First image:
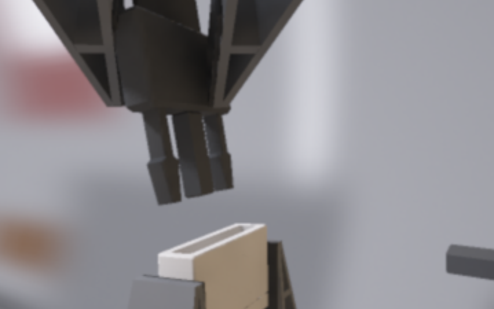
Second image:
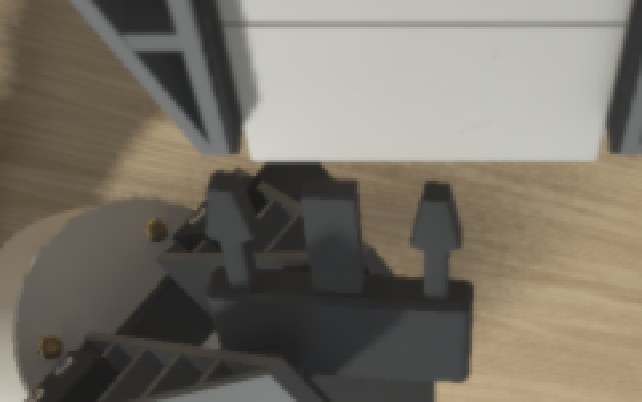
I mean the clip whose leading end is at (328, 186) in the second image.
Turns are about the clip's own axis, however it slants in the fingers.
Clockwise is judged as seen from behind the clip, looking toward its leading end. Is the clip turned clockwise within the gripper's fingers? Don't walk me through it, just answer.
yes
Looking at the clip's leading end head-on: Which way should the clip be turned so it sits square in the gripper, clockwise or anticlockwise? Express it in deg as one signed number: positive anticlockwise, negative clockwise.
-29
